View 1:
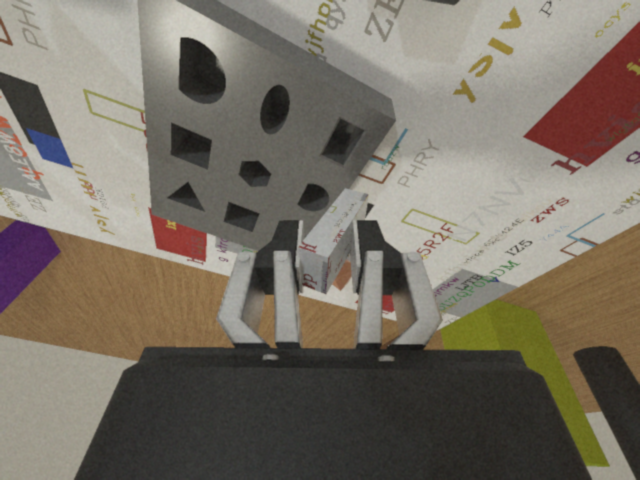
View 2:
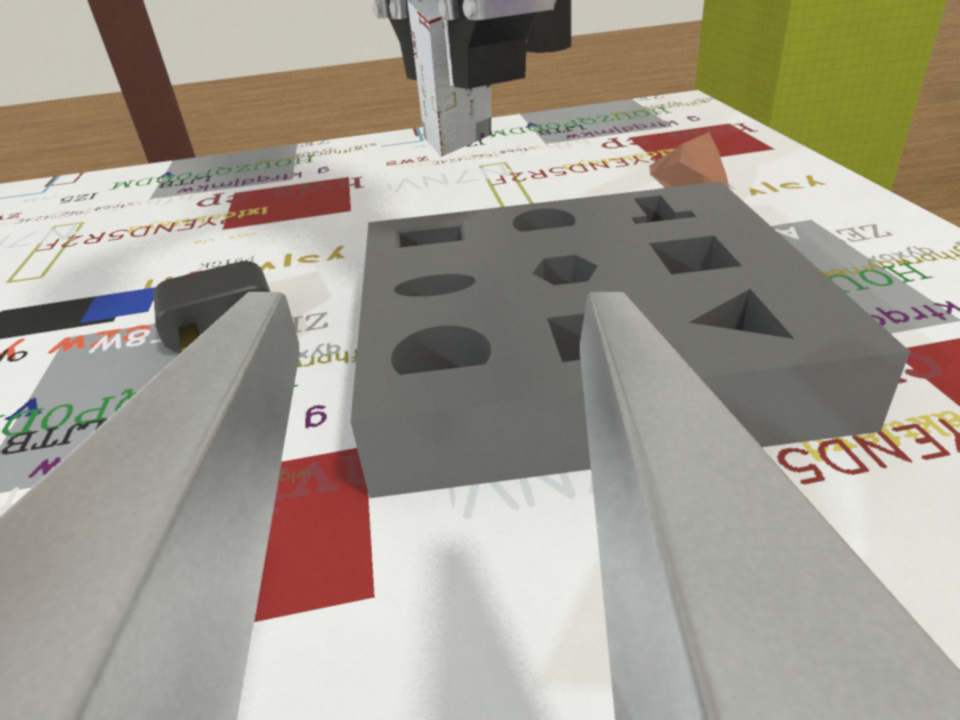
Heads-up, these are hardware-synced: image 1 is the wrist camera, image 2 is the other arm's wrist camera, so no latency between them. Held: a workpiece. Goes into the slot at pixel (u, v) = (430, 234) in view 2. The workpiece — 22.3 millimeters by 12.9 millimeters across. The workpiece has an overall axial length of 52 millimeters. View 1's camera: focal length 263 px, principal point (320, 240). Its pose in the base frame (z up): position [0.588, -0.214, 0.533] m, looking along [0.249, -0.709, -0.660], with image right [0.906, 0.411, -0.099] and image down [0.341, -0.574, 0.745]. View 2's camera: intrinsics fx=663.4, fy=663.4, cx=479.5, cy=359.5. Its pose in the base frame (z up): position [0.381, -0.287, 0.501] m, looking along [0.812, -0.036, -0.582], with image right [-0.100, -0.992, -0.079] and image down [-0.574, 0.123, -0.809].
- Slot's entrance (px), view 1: (342, 144)
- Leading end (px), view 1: (354, 209)
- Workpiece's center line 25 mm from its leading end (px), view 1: (337, 234)
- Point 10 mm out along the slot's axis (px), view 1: (341, 153)
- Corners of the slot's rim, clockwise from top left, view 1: (340, 119), (364, 131), (343, 166), (321, 155)
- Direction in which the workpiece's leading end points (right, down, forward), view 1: [0.42, -0.58, 0.70]
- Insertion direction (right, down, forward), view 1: [0.10, -0.74, 0.66]
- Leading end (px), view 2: (457, 136)
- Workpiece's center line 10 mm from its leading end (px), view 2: (456, 114)
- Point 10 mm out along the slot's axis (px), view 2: (426, 210)
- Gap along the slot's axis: 30.6 mm
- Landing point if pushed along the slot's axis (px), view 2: (465, 212)
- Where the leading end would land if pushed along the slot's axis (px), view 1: (355, 176)

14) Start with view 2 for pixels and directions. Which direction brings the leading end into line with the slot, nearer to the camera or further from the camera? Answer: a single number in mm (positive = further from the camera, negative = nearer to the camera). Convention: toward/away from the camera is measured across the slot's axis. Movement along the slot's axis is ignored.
-17.6

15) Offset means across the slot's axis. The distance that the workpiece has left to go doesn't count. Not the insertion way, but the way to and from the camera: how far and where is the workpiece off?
17.6 mm too far from the camera

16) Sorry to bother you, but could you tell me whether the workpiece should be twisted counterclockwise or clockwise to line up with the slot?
Clockwise

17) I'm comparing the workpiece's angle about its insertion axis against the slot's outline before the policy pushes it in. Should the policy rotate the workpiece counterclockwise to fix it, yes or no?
No.

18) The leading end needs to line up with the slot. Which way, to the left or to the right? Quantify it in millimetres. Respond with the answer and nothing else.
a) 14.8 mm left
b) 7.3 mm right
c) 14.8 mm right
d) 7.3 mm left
a

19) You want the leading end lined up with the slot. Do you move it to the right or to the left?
Left

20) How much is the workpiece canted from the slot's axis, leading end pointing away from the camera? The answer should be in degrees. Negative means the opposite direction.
+21

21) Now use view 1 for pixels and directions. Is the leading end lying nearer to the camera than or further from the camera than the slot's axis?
Further

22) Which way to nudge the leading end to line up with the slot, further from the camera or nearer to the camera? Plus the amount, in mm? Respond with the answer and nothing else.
21.3 mm nearer
